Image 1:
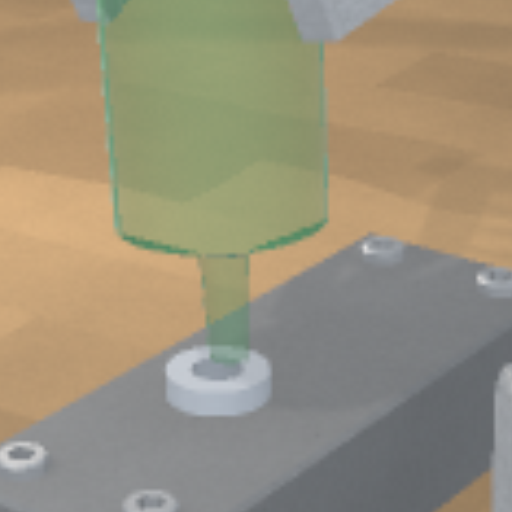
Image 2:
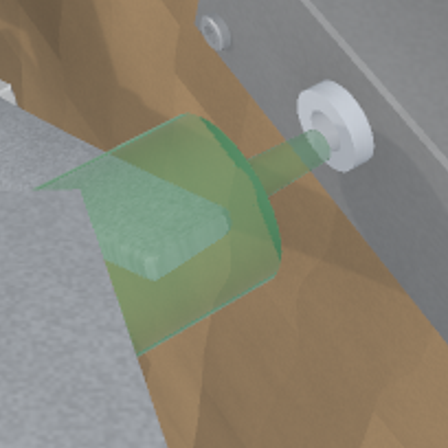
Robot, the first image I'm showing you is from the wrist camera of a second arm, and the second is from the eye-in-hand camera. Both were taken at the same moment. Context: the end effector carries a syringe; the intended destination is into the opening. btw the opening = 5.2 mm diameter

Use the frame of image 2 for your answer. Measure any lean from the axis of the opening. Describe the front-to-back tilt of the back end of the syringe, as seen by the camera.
Leaning toward the camera
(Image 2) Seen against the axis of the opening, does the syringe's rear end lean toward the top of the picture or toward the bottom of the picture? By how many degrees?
0.0°
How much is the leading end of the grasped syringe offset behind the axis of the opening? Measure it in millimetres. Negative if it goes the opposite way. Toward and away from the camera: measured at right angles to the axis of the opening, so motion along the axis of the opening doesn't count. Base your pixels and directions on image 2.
+1
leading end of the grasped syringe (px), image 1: (229, 357)
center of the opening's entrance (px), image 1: (217, 368)
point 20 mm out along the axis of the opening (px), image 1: (214, 175)
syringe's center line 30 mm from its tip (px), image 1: (212, 51)
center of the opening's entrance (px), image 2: (325, 131)
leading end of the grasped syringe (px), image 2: (319, 144)
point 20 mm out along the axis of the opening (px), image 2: (178, 209)
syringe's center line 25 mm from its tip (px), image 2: (138, 242)
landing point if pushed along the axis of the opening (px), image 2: (327, 140)
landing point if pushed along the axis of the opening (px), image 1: (230, 368)
